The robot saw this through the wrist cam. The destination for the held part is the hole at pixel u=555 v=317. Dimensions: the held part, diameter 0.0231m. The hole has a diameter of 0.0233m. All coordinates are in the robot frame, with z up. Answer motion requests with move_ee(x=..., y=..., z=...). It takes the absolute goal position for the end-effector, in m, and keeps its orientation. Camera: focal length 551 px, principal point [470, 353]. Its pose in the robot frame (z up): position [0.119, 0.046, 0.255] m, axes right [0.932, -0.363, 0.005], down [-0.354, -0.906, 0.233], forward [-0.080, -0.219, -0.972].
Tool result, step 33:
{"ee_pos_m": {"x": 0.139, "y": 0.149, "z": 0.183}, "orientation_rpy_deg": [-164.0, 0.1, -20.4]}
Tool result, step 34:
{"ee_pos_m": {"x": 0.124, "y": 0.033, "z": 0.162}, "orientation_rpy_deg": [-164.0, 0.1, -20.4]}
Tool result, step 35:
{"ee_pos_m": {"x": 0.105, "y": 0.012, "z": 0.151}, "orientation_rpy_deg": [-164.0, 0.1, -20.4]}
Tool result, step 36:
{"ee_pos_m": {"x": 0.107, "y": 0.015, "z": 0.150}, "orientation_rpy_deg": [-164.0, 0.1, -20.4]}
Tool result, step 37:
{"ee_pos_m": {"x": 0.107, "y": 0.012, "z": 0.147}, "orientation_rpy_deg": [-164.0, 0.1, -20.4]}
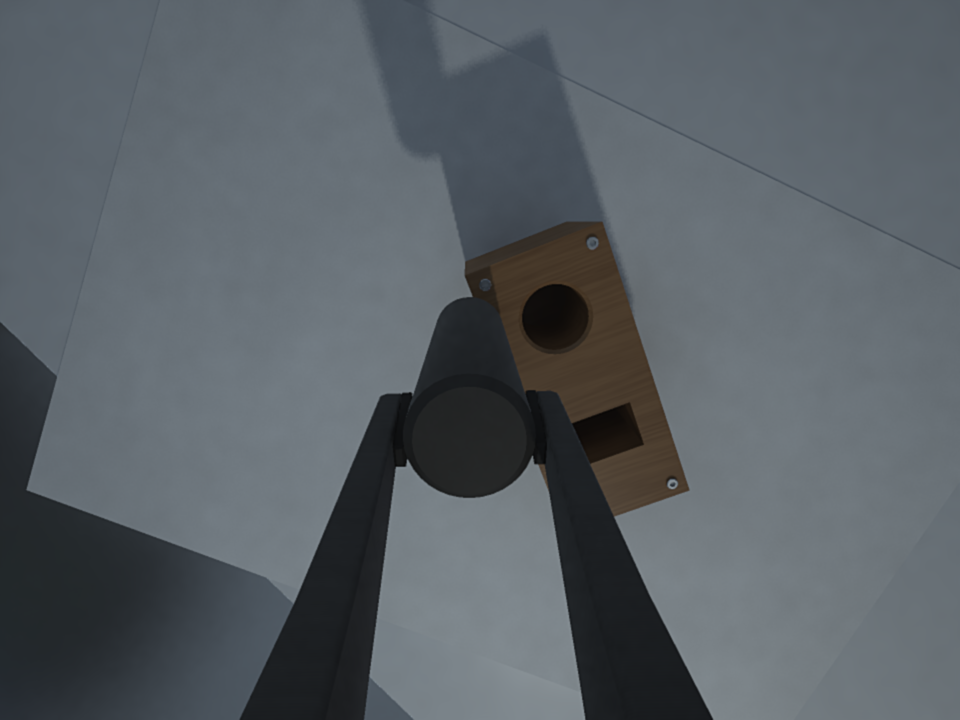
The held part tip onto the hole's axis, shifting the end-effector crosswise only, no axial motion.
move_ee(x=0.136, y=0.005, z=0.147)
